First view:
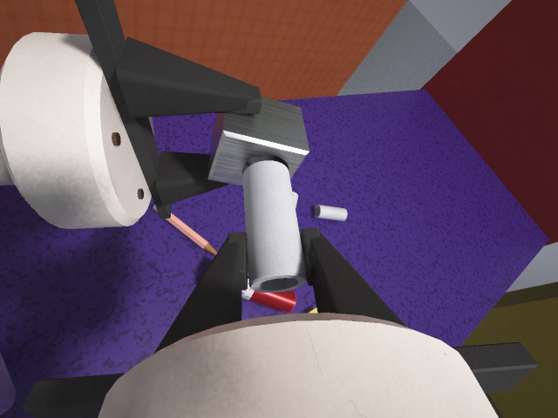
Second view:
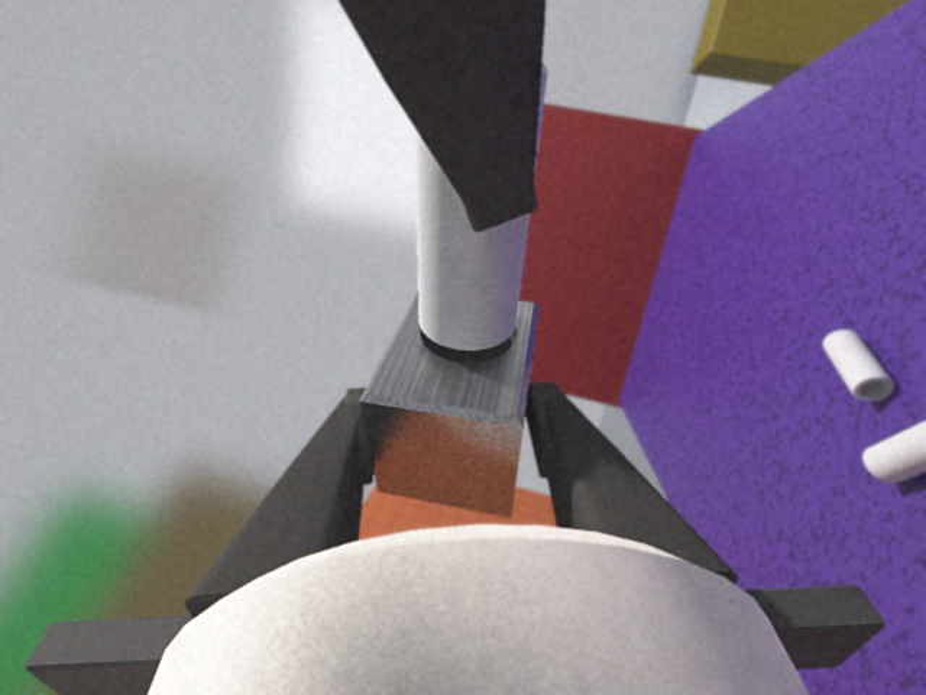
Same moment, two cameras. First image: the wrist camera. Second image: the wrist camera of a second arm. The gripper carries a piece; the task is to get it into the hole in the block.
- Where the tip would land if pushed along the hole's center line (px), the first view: x=265, y=171
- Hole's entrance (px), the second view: x=468, y=329
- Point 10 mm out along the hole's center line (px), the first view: x=266, y=188
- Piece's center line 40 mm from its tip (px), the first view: x=275, y=260
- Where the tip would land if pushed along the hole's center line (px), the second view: x=467, y=329
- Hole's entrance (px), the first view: x=265, y=171
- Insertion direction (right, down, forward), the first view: [-0.07, -0.81, 0.59]
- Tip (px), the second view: x=467, y=319
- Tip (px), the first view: x=266, y=175

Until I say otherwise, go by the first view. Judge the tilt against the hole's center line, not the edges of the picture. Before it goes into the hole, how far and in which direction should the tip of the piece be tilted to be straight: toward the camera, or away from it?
3° away from the camera

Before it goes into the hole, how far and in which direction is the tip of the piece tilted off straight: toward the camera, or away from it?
3° toward the camera

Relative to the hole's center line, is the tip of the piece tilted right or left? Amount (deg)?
Left, 2°

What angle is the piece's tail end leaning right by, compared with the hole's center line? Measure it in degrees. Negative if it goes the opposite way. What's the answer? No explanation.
+2
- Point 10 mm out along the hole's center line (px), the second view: x=468, y=292

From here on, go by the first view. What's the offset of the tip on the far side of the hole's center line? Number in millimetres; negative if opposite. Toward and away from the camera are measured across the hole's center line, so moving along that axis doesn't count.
-0.3

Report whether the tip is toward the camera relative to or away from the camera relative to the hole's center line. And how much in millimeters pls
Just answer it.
Toward, 0.3 mm
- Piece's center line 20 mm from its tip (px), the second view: x=471, y=234

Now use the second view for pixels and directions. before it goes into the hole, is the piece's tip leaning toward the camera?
yes

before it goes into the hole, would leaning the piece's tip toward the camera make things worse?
yes

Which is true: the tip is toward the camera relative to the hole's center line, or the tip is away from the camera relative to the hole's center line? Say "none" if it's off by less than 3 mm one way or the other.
none

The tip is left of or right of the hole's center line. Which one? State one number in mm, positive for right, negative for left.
-0.3
